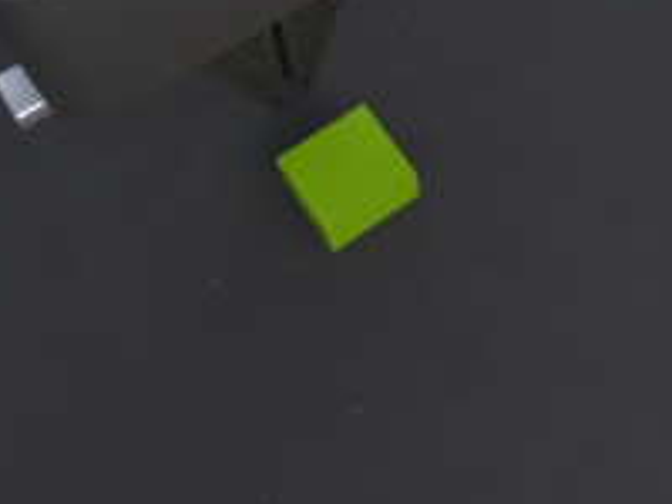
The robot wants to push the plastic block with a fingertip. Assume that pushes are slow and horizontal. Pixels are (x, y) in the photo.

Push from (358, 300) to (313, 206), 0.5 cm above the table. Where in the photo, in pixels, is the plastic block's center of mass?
(348, 177)

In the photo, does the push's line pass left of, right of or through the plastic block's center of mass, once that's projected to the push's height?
Left of it

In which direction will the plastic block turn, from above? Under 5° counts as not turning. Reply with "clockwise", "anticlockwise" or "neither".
clockwise
